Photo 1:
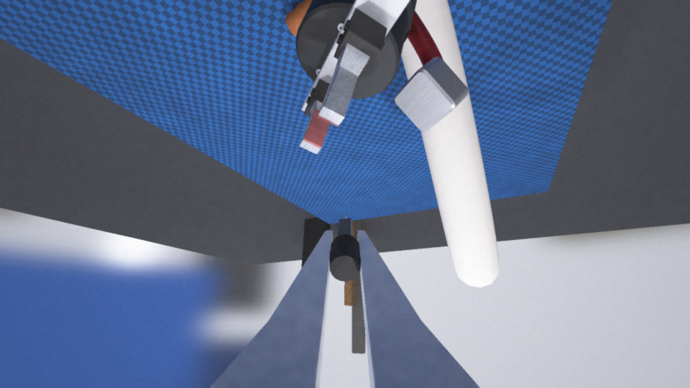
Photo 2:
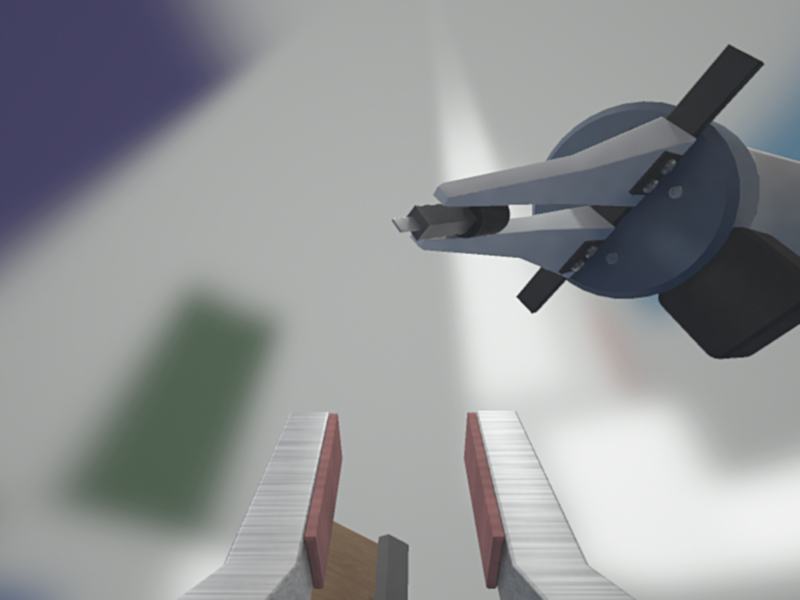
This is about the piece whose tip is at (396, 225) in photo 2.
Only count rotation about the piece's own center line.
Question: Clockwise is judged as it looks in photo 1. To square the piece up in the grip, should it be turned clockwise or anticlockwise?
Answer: clockwise
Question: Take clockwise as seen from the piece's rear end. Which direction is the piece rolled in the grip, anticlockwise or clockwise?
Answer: anticlockwise
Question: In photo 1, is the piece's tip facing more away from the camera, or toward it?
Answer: away
